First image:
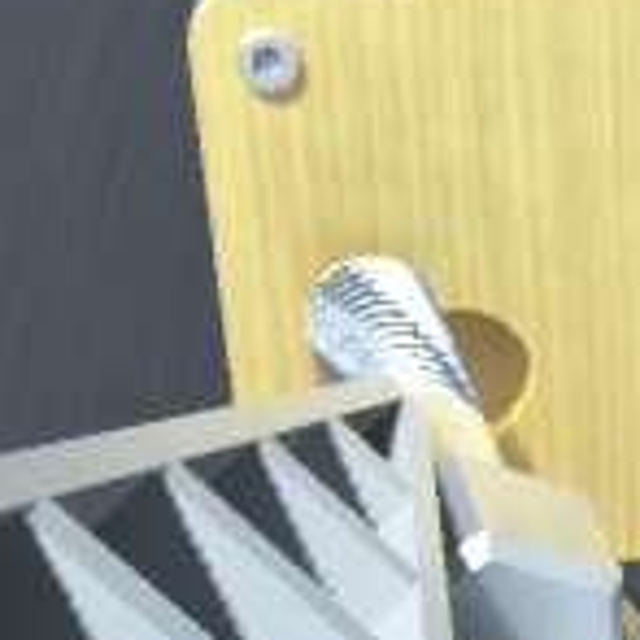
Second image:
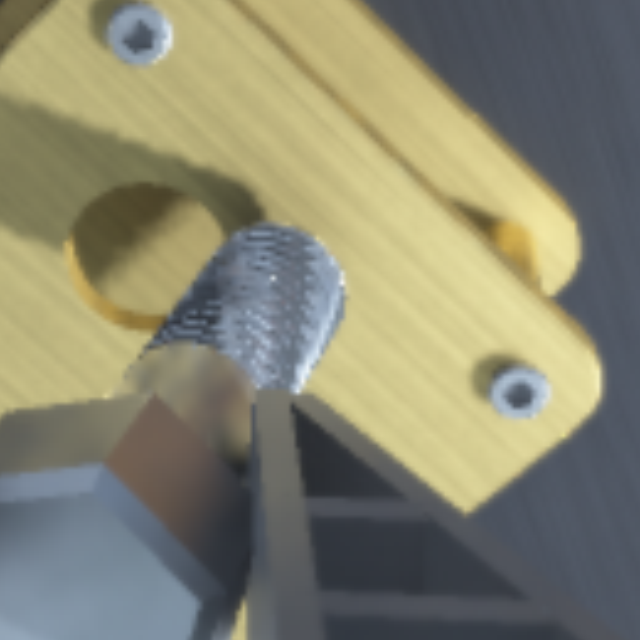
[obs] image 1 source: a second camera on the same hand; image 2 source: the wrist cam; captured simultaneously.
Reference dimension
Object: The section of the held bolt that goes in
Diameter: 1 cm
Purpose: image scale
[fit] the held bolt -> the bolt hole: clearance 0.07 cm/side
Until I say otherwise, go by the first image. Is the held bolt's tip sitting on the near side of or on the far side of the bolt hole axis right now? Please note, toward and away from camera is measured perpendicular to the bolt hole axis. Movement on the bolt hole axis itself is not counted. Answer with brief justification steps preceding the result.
The first image: tip at x=369, y=313, bolt hole at x=458, y=379
The second image: tip at x=278, y=286, bolt hole at x=147, y=258
Let g be the gap along the axis, d the offset away from the first image's camera, and s the offset to the right in the first image
s ≈ -6.2 mm
In the first image it looks -5.8 mm out along the axis: 0.36 g + 0.93 d + 0.05 s = -5.8
In the second image it looks -0.5 mm out along the axis: 0.42 g - 0.43 d + 0.8 s = -0.5
Solving: g = 3.3 mm, d = -7.2 mm
So: near side
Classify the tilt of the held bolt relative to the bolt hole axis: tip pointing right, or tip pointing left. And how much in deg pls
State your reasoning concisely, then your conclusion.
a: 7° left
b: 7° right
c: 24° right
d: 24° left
Tip at x=369, y=313
30 mm back along its center line: x=448, y=541
If it were straight, that would be at x=377, y=478
The difference has a component of 64.0 px right
At about 16.49 px/mm, that's 64.0 / 16.49 = 3.9 mm
Its back end leans asin(3.9 / 30) = 7° that way, so its tip points left
So: a
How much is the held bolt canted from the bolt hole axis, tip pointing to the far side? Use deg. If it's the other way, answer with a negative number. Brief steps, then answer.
Tip at x=369, y=313
30 mm back along its center line: x=448, y=541
If it were straight, that would be at x=377, y=478
The difference has a component of 73.8 px to the far side
At about 14.94 px/mm, that's 73.8 / 14.94 = 4.9 mm
Its back end leans asin(4.9 / 30) = 9° that way, so its tip points to the near side
So: -9
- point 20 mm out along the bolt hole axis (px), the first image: x=475, y=486
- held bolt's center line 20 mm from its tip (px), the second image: x=193, y=416
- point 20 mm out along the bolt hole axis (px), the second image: x=112, y=391
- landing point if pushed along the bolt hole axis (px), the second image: x=281, y=267
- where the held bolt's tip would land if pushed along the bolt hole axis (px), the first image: x=368, y=299
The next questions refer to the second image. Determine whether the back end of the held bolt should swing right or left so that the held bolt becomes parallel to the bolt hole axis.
right
